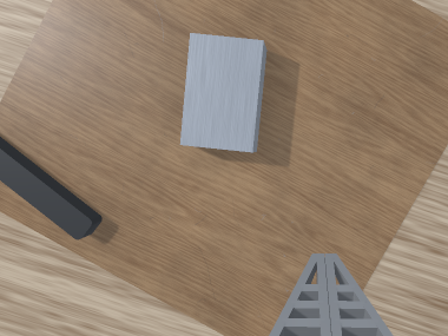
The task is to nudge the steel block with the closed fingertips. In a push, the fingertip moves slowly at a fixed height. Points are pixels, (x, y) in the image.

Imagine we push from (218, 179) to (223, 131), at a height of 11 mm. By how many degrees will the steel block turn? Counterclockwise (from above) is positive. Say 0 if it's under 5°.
0

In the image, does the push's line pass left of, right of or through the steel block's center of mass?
Through it

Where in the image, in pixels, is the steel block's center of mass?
(225, 95)
